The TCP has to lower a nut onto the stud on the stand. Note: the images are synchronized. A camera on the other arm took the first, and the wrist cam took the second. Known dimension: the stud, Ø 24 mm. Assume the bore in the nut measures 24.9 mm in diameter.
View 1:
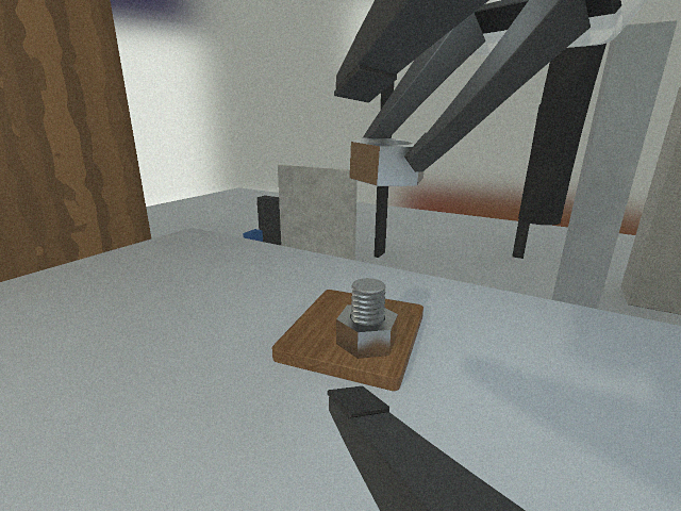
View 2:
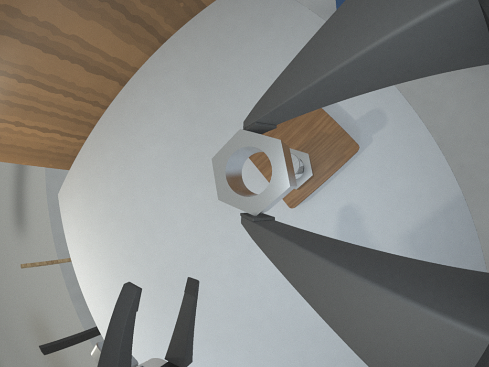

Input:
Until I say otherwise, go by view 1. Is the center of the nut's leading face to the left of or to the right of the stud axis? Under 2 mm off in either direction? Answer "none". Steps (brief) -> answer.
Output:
Leading end at (386, 178), stud at (368, 284)
Gap along the axis ≈ 73.4 mm
Pushed straight on, it lands at (381, 293)
Its miss has a component of 12.7 px to the right
Scale that way ≈ 1.51 px/mm
Offset = 12.7 / 1.51 = 8.4 mm
Answer: Right
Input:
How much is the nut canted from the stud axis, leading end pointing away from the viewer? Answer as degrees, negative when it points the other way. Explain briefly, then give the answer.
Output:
If it were straight, the nut would be seen about 82° from end-on
It's seen about 79° from end-on
Its tail end leans 82 - 79 = 3° toward the viewer, so its leading end points away from the viewer
Answer: +3
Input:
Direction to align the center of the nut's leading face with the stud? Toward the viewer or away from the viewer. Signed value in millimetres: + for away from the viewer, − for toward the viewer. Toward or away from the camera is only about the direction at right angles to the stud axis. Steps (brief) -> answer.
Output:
View 1: leading end at (386, 178), stud at (368, 284)
View 2: leading end at (261, 173), stud at (287, 164)
Let g be the gap along the axis, d the offset away from view 1's camera, and s the offset to the right in view 1
s ≈ 8.4 mm
In view 1 it looks 61.5 mm out along the axis: 0.91 g + 0.41 d - 0.01 s = 61.5
In view 2 it looks 12.6 mm across the axis (down is positive): -1.0 d - 0.01 s = 12.6
Solving: g = 73.4 mm, d = -12.7 mm
Answer: +12.7
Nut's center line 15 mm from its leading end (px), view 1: (389, 152)
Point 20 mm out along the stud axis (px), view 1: (369, 256)
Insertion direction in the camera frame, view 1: [-0.01, 0.94, 0.34]
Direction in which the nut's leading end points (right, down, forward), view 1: [-0.04, 0.92, 0.39]
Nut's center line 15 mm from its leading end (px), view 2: (251, 172)
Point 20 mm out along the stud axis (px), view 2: (282, 161)
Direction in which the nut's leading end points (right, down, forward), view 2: [0.39, 0.01, 0.92]
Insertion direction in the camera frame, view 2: [0.39, 0.07, 0.92]
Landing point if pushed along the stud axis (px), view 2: (287, 181)
